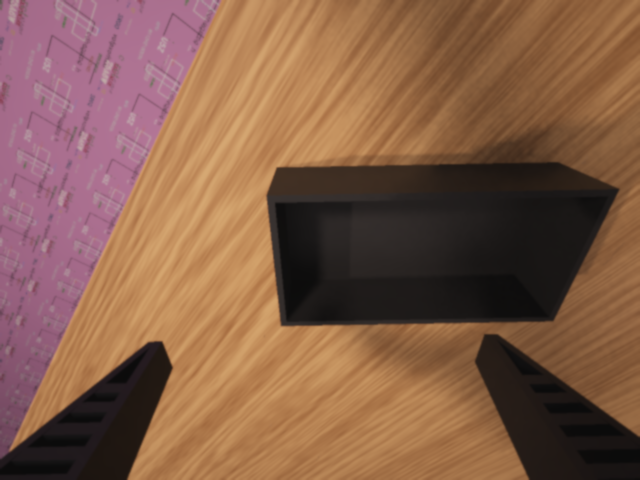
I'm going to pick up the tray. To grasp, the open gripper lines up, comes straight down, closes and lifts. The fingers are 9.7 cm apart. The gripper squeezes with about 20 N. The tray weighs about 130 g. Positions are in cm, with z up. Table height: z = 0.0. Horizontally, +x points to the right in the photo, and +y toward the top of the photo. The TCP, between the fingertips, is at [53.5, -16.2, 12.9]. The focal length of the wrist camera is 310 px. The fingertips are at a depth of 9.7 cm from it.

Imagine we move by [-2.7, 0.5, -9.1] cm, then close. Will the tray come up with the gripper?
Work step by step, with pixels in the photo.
Open fingertips: [185, 213] and [359, 209]
Their height above the table: 3.7 cm
Way in: clear.
The fingers overlap it by 1.0 cm from their tips.
Width at the pads: 0.3 cm
Once gripped, the pads press on it head-on.
Weight: about 130 g
Center of mass: [414, 240], 9.3 cm horizontally from the middle of where it's gripped
The pads can hold that.
Answer: Yes.
